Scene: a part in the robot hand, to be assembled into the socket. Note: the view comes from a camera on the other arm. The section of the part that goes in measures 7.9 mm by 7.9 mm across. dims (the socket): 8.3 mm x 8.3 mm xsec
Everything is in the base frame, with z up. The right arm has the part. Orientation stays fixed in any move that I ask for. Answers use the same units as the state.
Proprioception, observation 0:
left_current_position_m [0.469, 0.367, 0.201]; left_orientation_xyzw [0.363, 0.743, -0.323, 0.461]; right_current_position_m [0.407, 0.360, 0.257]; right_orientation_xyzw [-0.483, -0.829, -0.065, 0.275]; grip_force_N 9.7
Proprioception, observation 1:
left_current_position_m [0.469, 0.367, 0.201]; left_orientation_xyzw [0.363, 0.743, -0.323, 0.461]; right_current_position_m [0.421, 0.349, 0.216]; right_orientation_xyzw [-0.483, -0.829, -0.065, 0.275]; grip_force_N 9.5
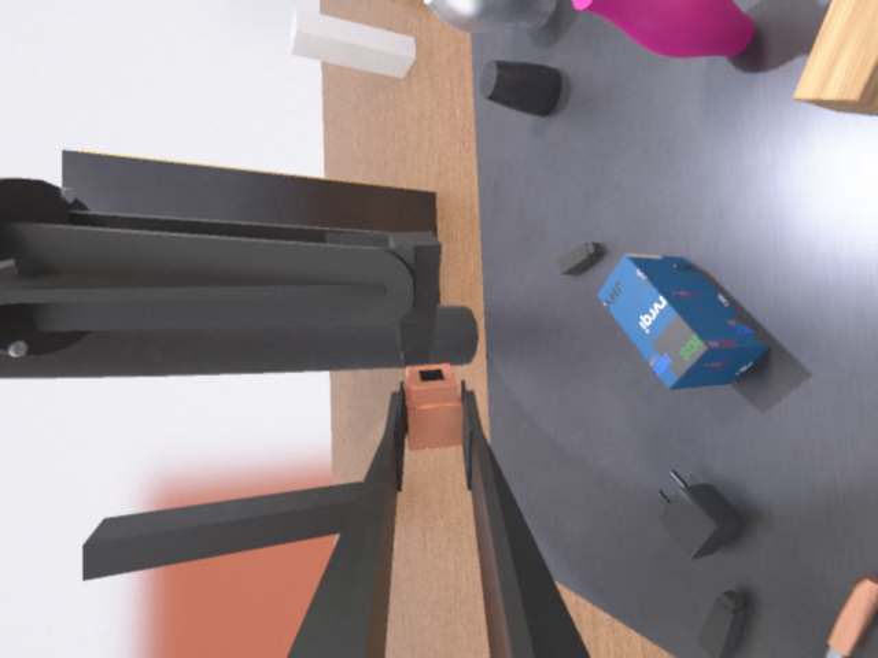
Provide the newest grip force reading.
9.5 N
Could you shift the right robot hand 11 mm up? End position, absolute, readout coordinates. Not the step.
[0.421, 0.349, 0.227]
